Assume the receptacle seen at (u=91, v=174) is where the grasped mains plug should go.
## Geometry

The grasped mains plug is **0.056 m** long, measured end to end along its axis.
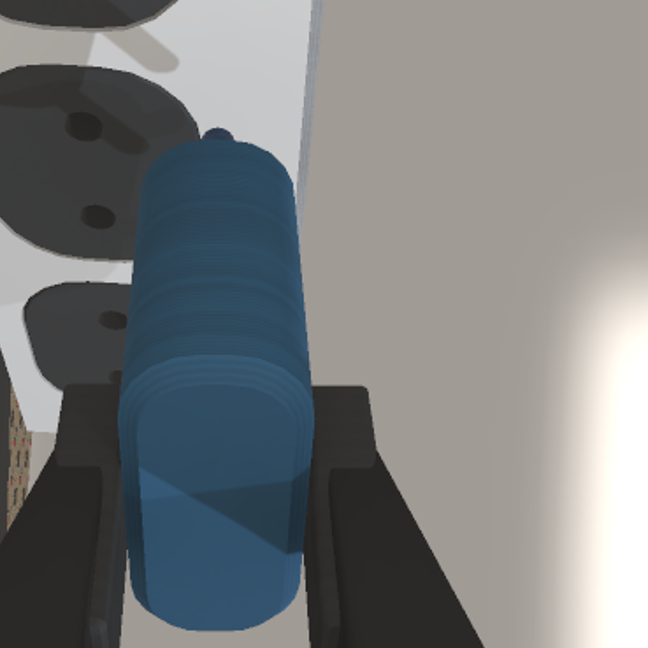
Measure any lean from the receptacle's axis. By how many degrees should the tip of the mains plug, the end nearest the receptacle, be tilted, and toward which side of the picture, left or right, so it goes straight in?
2° to the right
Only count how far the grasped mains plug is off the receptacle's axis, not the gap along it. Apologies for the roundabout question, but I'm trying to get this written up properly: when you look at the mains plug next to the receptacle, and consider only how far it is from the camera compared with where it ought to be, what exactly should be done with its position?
Move it farther from the camera
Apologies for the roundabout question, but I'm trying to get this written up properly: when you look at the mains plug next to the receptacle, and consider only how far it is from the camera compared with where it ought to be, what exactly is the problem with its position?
It's too close to the camera
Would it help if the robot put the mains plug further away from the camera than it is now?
Yes
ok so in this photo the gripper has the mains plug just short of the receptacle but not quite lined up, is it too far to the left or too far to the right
too far to the right
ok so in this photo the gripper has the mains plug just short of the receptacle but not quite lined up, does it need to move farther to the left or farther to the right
farther to the left
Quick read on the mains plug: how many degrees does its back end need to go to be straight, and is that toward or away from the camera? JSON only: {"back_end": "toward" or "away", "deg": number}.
{"back_end": "away", "deg": 17}
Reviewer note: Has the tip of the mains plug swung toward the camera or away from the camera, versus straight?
The tip has swung 17° away from the camera.
